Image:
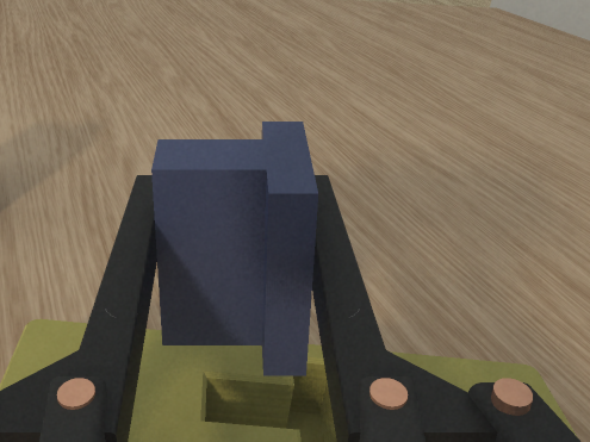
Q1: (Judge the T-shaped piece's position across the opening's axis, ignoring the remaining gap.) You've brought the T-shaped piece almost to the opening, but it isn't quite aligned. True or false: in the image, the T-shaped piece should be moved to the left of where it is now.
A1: False

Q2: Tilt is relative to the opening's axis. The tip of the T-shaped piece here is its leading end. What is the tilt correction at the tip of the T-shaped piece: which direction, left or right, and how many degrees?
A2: Left, 6°

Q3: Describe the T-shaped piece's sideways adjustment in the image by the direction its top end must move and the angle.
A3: Right, 6°

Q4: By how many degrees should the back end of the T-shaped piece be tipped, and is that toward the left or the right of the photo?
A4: 6°, toward the right.

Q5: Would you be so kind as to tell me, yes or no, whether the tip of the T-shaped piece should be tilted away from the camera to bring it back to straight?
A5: No

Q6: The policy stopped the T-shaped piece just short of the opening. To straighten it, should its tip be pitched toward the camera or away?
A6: Its tip should be pitched toward the camera.

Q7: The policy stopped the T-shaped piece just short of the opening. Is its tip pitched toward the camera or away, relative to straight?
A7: Its tip is pitched away from the camera.
